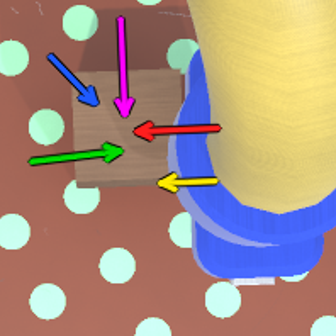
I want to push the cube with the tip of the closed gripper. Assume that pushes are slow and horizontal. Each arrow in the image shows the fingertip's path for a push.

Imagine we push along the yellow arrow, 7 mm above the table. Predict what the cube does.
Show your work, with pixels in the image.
The push goes from (215, 181) to (161, 183).
In the image, it goes mostly left.
The center of mass is at (126, 130). Projected to the push's height, it's at (125, 134).
The push's line passes below the center of mass.
Pushing left, below the center of mass, turns it clockwise.
Answer: It slides, and turns clockwise by about 10° (seen from above).
